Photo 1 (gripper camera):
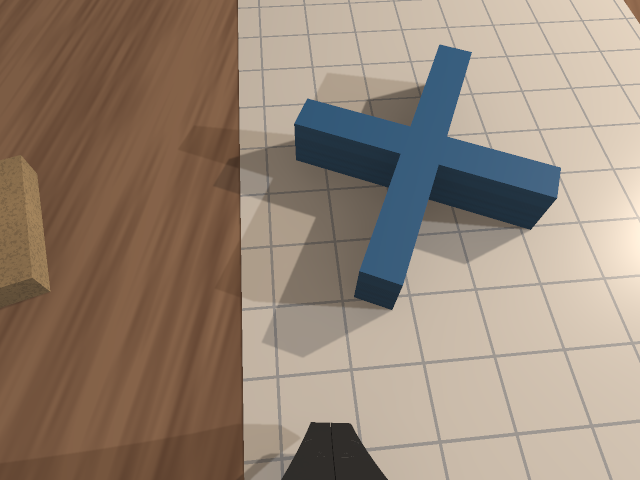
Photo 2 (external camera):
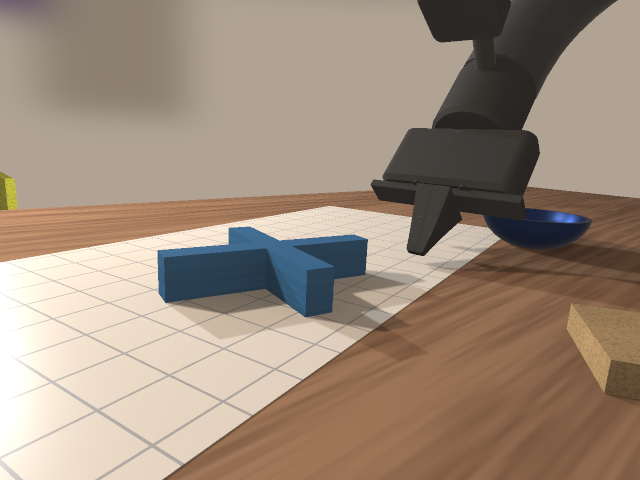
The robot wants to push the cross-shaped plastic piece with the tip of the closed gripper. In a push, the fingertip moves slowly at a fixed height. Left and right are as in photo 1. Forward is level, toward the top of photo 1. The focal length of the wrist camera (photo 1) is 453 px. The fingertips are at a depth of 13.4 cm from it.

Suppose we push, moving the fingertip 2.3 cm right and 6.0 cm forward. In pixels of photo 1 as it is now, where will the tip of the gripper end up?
[391, 249]

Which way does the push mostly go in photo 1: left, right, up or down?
up

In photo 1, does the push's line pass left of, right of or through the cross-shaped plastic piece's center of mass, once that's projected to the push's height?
Through it

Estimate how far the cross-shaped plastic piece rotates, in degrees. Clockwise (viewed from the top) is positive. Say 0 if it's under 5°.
0

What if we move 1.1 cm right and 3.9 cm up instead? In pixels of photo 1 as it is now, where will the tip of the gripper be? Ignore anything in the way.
[388, 406]

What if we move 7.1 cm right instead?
[569, 428]

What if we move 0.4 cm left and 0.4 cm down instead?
[315, 430]
